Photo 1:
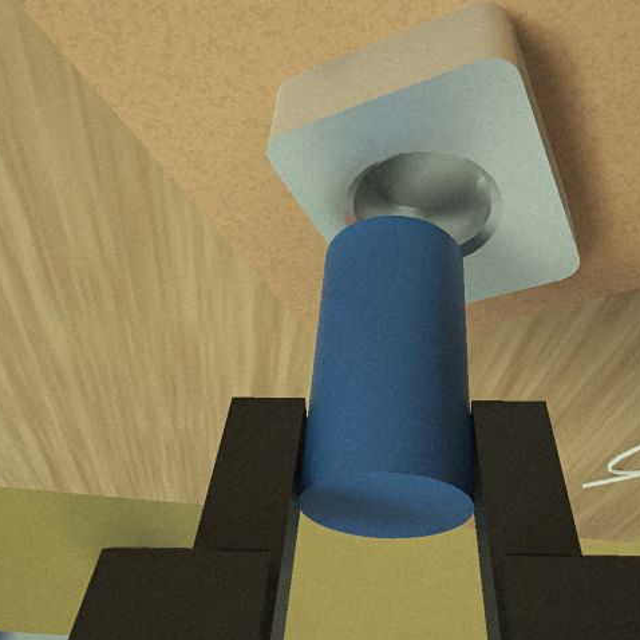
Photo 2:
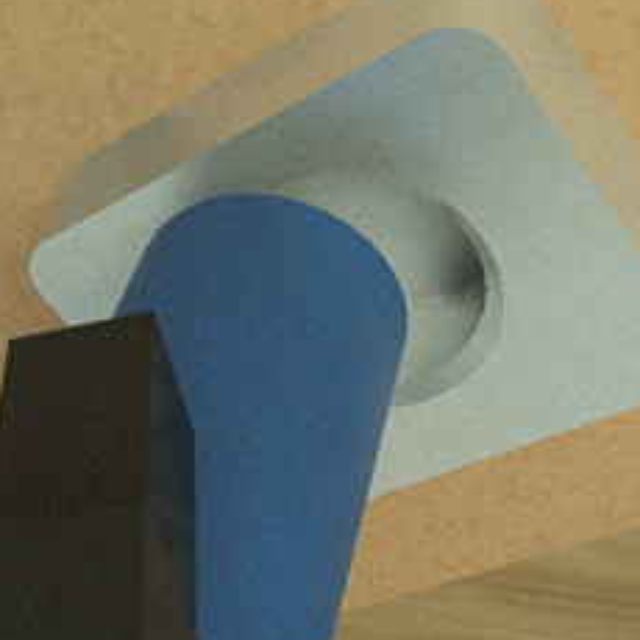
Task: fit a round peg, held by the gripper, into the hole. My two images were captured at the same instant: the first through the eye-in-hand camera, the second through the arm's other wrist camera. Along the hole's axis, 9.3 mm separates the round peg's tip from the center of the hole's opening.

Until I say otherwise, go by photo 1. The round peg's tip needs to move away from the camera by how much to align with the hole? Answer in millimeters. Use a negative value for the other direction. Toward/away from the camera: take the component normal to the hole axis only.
-6

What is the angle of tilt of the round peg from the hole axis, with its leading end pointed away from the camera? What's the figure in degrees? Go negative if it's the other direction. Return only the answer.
-1

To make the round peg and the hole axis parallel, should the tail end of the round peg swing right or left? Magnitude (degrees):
1° right

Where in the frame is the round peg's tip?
[394, 264]

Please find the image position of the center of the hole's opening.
[422, 213]

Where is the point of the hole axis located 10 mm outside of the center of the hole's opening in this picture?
[423, 248]

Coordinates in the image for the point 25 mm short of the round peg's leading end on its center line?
[390, 366]

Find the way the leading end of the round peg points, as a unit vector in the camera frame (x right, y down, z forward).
[0.04, -0.81, 0.59]

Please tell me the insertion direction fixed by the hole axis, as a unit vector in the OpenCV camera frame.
[0.03, -0.79, 0.61]

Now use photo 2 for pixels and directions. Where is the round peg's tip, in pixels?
[269, 310]

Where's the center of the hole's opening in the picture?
[347, 296]

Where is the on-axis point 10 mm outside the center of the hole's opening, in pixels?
[332, 355]

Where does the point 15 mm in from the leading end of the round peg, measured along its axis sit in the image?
[234, 405]

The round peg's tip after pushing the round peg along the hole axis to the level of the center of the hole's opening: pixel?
[286, 256]

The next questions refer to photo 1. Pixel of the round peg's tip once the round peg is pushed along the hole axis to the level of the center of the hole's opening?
[394, 232]
